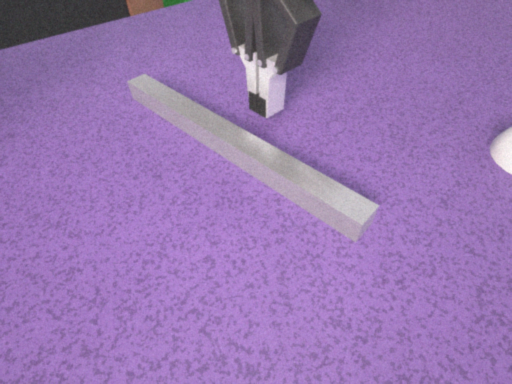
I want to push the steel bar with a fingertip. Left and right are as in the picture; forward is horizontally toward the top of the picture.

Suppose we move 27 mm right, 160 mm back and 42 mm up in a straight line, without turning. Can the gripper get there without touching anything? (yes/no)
yes
